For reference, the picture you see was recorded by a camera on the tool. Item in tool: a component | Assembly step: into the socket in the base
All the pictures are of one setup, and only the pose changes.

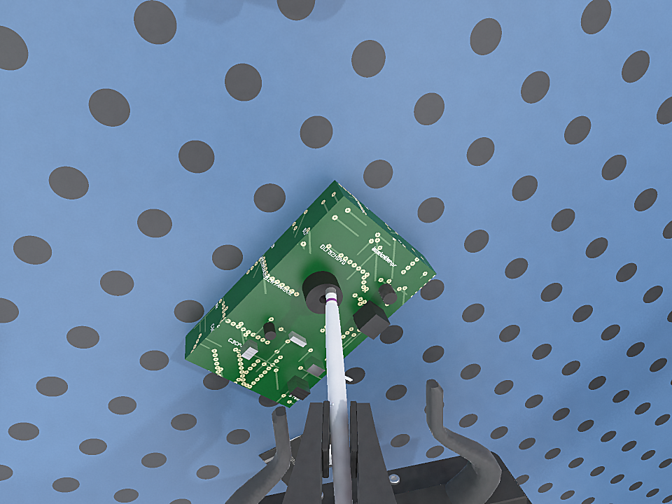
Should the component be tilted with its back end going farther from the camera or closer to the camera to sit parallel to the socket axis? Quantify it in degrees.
13° closer
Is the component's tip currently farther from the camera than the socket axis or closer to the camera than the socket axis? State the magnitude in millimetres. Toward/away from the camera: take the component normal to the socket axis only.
5 mm closer
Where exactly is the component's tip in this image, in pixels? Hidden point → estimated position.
(330, 290)
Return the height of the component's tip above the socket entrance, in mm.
2

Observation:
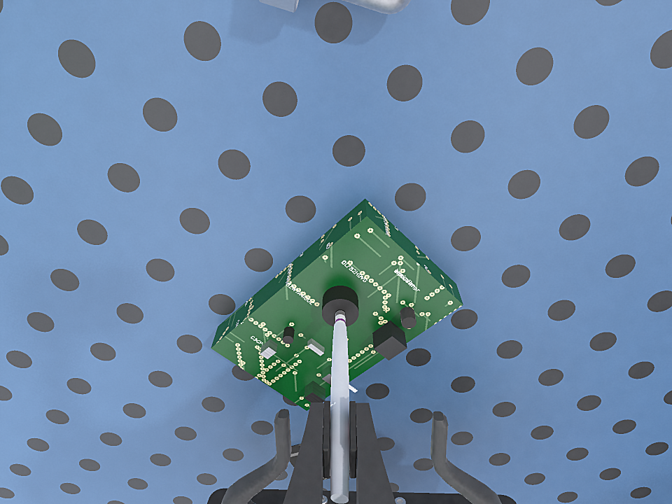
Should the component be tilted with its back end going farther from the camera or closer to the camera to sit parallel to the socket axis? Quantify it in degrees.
0°
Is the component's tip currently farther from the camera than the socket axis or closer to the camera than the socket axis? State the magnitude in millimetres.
0 mm
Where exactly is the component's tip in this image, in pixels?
(340, 313)
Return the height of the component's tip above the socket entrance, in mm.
0

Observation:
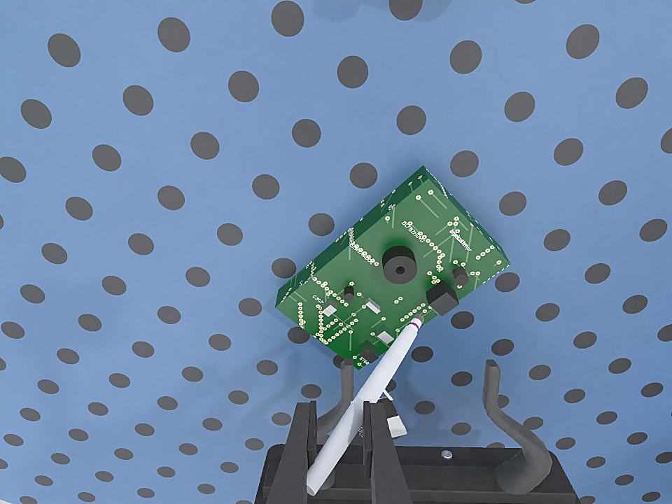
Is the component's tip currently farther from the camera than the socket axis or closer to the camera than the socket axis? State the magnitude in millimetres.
1 mm farther
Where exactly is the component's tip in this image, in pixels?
(419, 318)
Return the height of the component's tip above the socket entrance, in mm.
29

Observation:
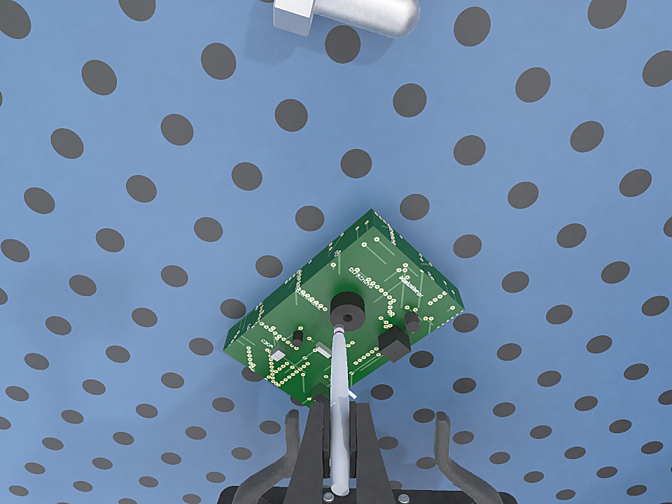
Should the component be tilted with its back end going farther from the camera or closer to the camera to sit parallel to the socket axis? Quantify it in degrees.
8° farther
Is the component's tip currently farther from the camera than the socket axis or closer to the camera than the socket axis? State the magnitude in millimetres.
1 mm closer
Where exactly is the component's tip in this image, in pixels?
(339, 327)
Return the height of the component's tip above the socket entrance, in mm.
6

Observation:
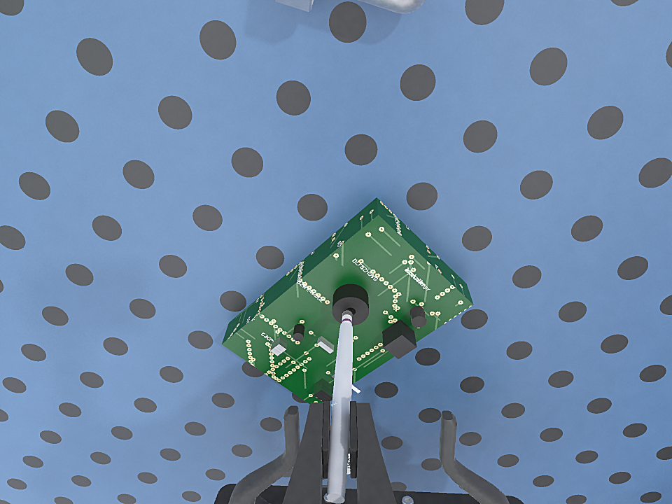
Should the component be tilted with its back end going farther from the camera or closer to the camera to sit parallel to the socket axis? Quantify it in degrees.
0°
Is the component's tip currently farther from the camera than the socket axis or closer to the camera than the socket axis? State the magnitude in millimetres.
0 mm
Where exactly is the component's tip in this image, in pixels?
(347, 314)
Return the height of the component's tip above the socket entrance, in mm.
1

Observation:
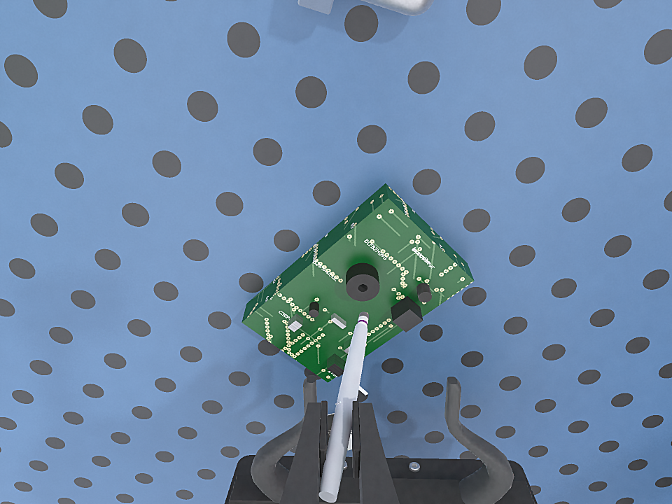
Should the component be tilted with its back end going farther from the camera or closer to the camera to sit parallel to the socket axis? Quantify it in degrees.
1° farther
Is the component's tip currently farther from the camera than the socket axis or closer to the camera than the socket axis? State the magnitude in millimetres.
2 mm closer
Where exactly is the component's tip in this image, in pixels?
(364, 315)
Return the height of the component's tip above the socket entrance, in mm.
20

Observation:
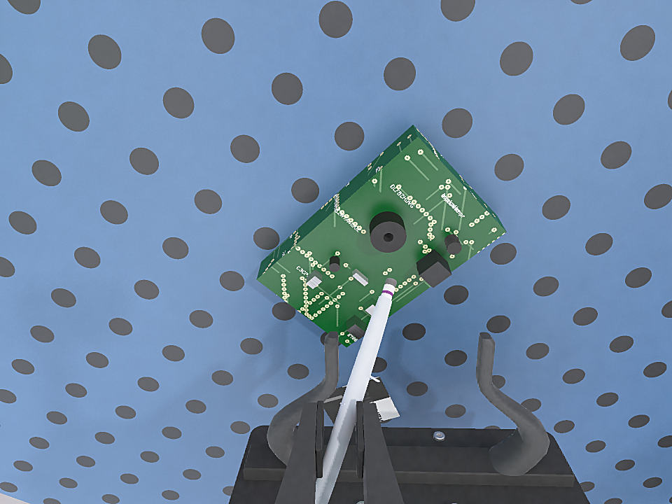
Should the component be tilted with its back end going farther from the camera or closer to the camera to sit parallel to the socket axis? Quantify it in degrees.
26° closer
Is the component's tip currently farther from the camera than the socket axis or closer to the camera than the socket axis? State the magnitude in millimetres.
0 mm
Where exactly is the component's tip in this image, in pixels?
(391, 280)
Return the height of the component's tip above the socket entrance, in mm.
26

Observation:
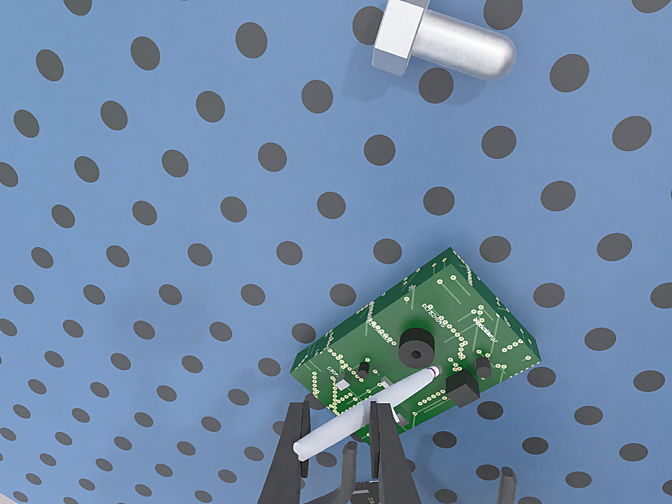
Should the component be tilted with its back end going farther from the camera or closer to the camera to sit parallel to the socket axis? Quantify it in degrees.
18° farther
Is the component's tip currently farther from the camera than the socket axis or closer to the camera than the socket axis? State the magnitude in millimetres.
2 mm closer
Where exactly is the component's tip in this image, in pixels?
(437, 369)
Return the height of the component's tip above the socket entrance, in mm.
9
